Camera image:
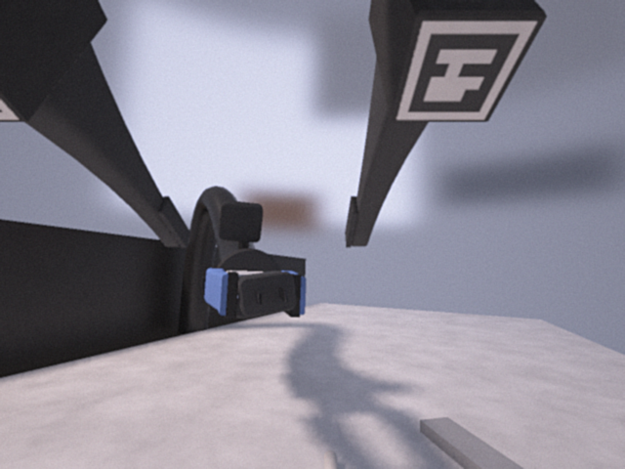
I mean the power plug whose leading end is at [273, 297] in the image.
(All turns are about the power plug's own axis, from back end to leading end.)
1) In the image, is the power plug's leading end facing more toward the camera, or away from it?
Toward
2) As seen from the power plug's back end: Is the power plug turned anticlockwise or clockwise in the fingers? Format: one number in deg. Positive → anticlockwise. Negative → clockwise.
-10
